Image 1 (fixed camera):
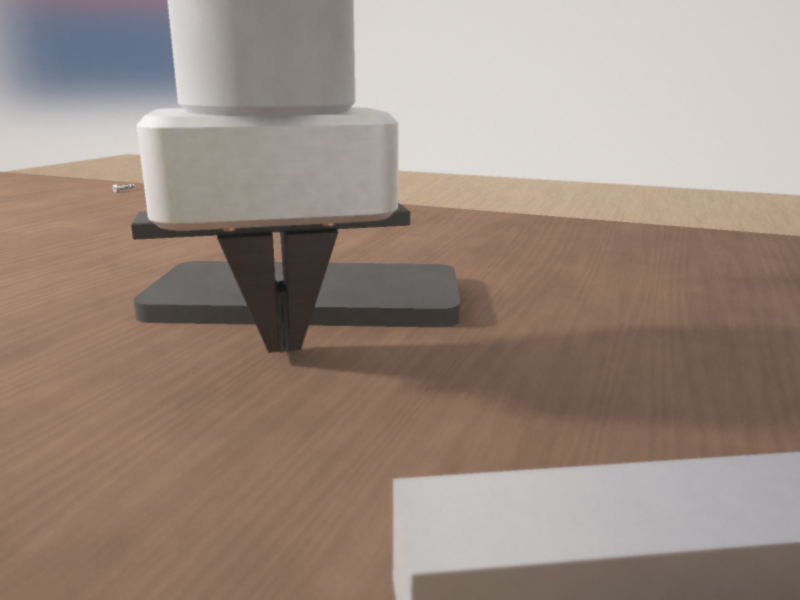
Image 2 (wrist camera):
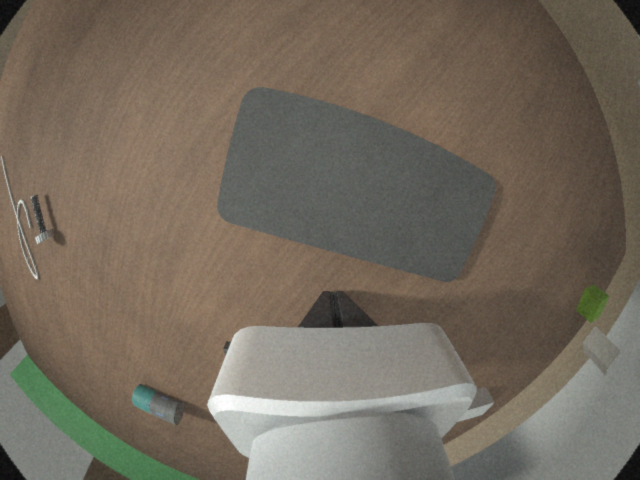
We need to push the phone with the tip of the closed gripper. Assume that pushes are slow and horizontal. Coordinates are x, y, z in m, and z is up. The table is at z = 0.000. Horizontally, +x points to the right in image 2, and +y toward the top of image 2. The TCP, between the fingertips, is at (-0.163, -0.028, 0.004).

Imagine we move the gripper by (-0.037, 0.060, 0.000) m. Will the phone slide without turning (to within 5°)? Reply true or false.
false
